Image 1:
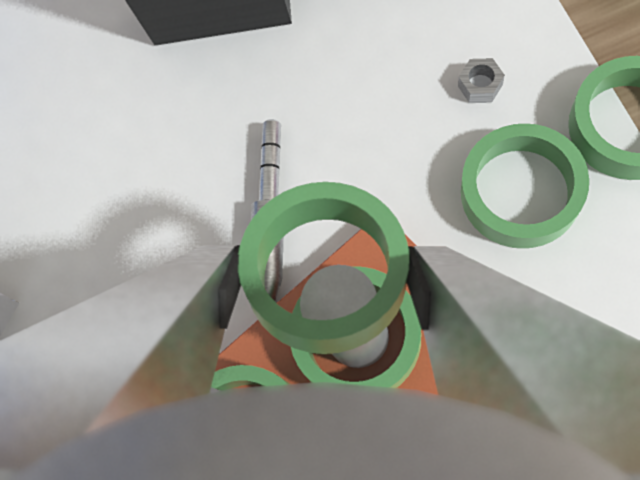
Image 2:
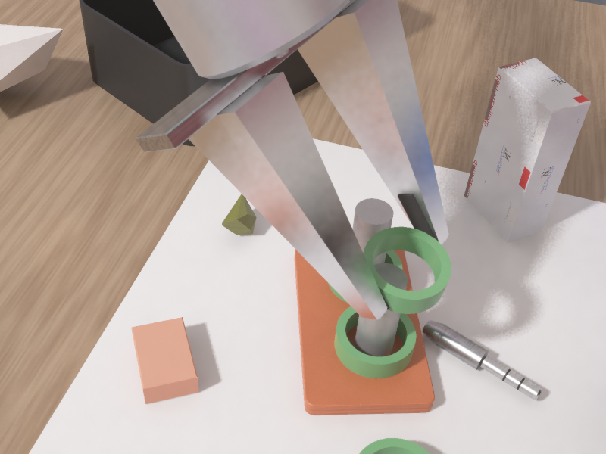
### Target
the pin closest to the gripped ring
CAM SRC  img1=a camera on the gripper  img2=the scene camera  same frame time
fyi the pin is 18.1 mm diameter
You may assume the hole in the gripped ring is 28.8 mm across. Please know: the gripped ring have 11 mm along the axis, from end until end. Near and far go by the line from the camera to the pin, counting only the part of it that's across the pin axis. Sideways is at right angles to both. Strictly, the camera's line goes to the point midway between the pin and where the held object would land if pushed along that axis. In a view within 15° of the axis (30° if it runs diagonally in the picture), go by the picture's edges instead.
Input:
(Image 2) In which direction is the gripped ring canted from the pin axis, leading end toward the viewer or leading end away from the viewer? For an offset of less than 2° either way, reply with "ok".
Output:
away
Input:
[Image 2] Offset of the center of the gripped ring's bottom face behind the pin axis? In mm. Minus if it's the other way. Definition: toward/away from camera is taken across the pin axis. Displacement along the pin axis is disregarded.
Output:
0
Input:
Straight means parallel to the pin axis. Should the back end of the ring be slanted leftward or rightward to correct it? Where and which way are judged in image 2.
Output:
It should be slanted leftward.
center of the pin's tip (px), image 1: (338, 302)
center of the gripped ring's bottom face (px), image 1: (326, 275)
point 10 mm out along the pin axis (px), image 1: (333, 292)
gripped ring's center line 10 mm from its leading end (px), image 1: (323, 258)
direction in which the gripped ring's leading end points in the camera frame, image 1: [0.07, 0.41, 0.91]
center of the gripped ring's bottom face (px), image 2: (401, 277)
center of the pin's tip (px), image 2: (386, 278)
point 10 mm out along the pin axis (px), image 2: (389, 262)
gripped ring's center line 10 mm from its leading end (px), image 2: (406, 263)
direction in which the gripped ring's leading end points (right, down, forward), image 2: [-0.10, 0.61, 0.79]
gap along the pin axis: 3 mm
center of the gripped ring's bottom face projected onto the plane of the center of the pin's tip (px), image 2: (400, 281)
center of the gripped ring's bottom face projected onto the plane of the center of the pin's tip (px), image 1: (327, 278)
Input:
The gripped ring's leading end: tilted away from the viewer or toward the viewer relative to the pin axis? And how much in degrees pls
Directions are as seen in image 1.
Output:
toward, 4°
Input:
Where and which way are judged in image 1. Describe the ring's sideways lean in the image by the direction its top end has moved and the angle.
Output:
Right, 7°
